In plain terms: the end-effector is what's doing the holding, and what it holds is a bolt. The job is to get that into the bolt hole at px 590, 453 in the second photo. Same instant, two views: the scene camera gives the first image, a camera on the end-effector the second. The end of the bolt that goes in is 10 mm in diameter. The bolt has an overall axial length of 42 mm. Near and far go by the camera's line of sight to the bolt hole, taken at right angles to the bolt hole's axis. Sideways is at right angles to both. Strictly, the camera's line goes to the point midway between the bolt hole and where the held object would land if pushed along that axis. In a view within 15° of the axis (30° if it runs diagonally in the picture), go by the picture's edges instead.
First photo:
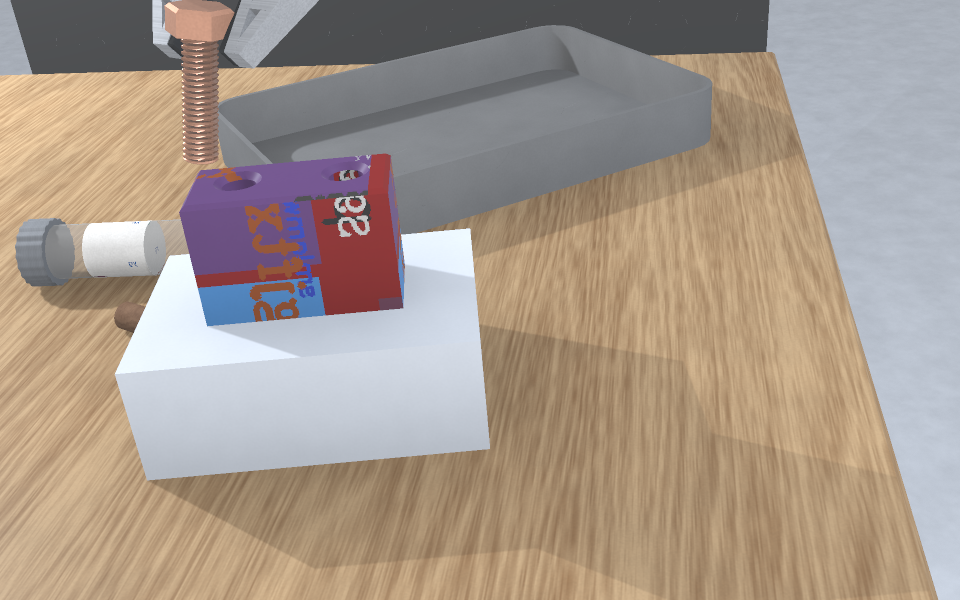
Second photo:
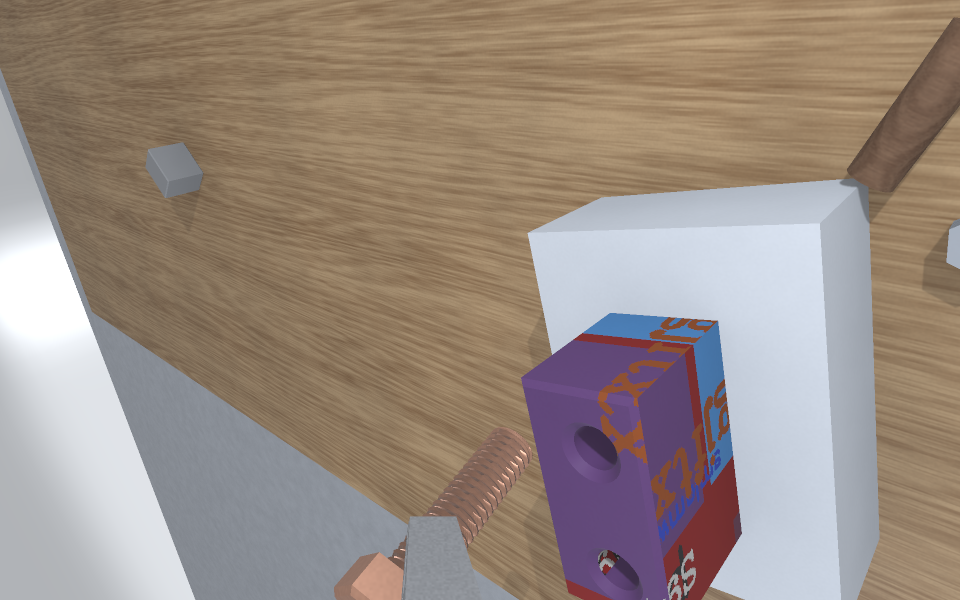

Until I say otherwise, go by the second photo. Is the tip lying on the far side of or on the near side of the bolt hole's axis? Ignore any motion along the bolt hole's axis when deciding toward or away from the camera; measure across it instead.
far side
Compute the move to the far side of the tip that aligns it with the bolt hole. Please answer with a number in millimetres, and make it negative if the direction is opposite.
-2.8
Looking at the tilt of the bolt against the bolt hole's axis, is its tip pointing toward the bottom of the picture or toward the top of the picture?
up
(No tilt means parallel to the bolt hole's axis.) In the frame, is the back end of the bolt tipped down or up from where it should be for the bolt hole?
down
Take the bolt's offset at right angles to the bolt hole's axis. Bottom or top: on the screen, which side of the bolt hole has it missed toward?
top
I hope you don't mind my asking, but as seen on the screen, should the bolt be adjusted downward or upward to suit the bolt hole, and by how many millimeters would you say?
Downward, 11.5 mm
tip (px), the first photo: [200, 159]
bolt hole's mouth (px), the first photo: [237, 180]
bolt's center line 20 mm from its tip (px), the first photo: [200, 89]
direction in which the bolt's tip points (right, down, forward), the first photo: [-0.11, 0.89, 0.44]
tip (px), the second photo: [512, 444]
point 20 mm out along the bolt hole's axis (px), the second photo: [531, 510]
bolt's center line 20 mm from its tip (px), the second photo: [454, 519]
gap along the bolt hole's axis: 11.5 mm
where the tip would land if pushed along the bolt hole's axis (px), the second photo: [546, 416]
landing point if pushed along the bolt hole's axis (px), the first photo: [209, 196]
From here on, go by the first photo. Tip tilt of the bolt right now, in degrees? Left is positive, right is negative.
+11°
